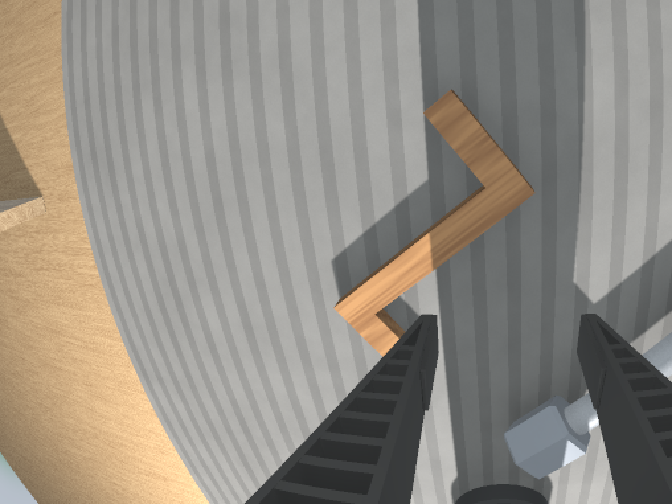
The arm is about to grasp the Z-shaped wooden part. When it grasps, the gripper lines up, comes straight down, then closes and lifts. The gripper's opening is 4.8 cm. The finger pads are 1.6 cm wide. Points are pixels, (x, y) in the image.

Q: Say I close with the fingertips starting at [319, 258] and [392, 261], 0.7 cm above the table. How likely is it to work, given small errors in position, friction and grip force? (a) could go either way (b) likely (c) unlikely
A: c
